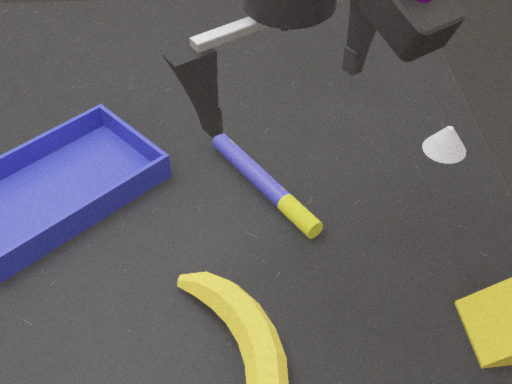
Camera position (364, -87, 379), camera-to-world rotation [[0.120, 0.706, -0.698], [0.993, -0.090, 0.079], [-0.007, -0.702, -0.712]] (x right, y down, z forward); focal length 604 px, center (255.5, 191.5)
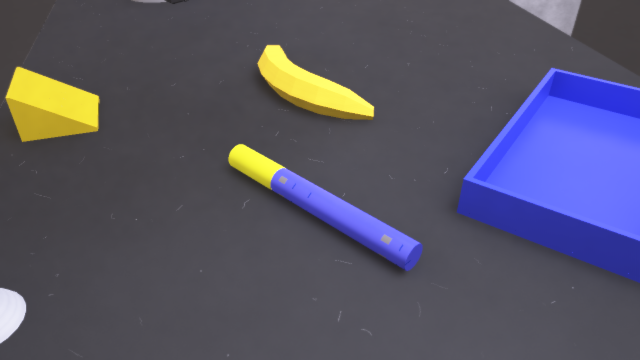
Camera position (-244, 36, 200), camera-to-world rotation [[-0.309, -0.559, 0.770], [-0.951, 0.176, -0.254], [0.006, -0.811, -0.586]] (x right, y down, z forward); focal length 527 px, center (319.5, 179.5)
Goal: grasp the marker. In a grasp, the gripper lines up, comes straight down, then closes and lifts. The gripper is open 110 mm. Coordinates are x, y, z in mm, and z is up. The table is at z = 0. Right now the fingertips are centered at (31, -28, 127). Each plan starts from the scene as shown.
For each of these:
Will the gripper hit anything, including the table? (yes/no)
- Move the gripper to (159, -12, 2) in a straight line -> yes
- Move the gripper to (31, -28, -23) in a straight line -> yes
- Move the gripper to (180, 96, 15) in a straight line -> yes
